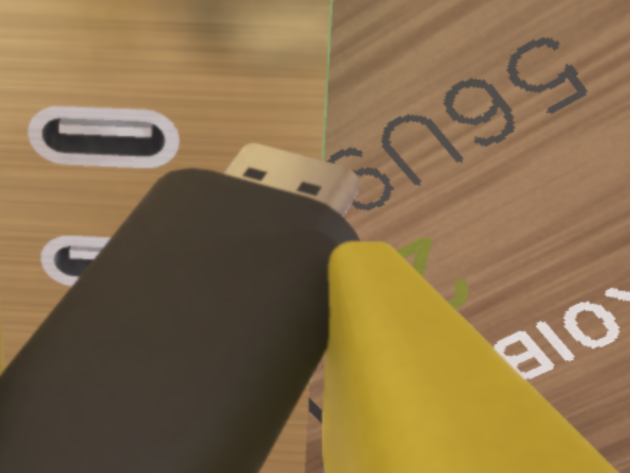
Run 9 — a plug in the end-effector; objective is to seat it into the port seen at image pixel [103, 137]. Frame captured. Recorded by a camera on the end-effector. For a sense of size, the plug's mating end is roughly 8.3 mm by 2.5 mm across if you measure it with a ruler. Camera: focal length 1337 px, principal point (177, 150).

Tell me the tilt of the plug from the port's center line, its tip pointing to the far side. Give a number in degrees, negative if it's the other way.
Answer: -3
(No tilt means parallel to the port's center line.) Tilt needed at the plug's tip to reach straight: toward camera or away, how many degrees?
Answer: Away, 3°
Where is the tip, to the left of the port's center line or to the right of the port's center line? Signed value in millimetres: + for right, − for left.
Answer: 13.6
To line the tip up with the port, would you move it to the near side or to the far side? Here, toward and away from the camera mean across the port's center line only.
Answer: far side
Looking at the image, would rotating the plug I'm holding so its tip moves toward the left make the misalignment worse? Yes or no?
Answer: No
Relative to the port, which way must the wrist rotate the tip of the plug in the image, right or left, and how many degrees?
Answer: Left, 20 degrees
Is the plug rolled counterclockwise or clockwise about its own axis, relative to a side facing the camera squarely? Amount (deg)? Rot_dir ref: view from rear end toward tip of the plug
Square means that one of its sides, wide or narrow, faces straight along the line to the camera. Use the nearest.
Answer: counterclockwise, 25°
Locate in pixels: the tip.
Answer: (300, 168)
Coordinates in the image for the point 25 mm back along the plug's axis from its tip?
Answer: (120, 435)
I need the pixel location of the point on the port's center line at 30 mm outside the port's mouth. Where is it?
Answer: (22, 461)
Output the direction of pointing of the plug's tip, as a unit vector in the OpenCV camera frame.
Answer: [0.44, -0.54, 0.72]
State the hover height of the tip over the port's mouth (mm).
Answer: 6.9 mm
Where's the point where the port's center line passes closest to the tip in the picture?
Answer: (88, 196)
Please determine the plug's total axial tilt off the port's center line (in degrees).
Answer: 20°
